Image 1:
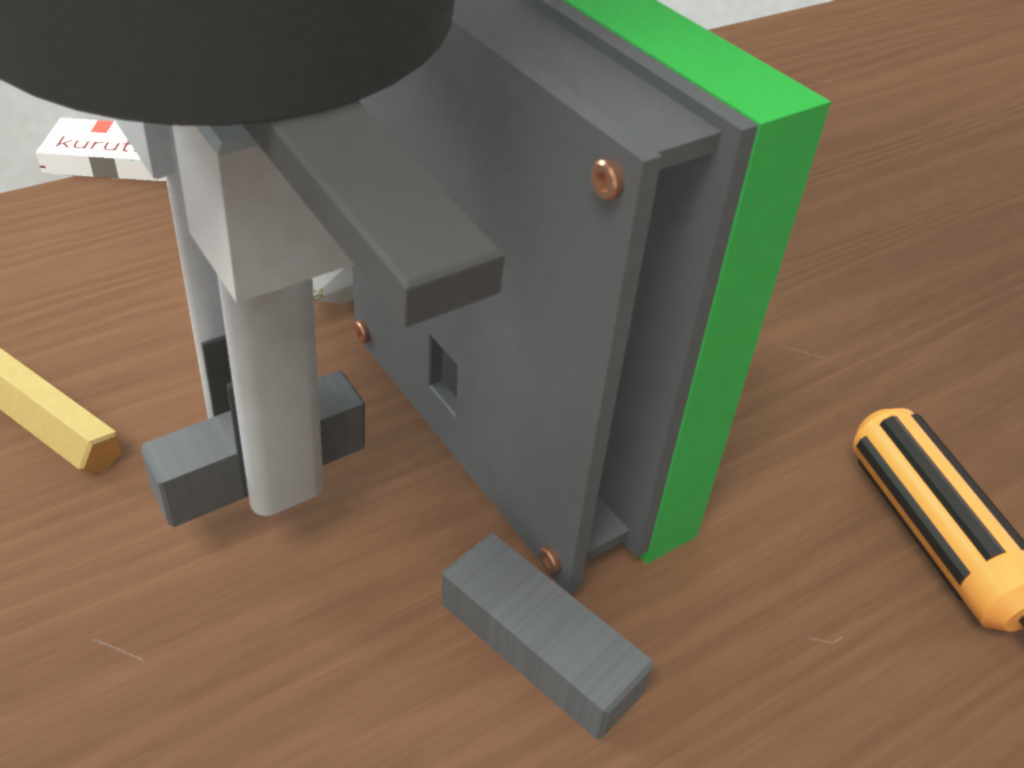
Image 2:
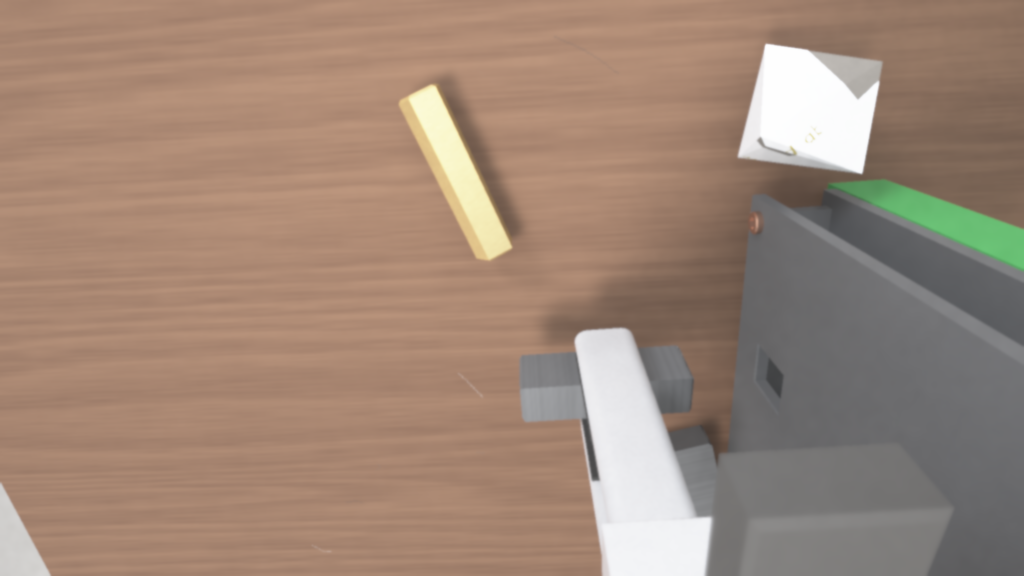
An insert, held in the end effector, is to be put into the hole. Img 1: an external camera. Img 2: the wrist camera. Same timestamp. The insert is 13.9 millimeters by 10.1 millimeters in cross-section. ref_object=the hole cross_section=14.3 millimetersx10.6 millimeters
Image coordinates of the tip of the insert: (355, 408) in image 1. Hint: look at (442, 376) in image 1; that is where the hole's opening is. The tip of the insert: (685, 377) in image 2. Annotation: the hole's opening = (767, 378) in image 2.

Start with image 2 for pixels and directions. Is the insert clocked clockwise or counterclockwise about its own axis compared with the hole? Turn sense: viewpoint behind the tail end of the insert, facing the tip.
clockwise

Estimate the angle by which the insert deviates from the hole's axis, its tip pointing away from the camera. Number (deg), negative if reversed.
0

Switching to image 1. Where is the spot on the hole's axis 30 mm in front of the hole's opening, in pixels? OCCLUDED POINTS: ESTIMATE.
(311, 428)

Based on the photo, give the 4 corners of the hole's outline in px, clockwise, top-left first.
(430, 335), (456, 365), (455, 415), (429, 385)

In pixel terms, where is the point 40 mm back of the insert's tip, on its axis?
(159, 485)

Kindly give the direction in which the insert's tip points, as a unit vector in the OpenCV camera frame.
[0.83, -0.34, 0.44]

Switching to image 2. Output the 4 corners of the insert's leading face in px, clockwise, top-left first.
(680, 349), (694, 378), (691, 407), (677, 376)

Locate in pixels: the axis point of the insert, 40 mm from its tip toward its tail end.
(524, 387)

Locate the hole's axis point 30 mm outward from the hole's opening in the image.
(644, 385)

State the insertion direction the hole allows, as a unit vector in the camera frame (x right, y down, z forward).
[1.00, -0.07, -0.04]

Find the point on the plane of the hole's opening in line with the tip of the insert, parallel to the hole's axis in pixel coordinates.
(766, 372)

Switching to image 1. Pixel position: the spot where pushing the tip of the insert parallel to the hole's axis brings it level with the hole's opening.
(439, 375)
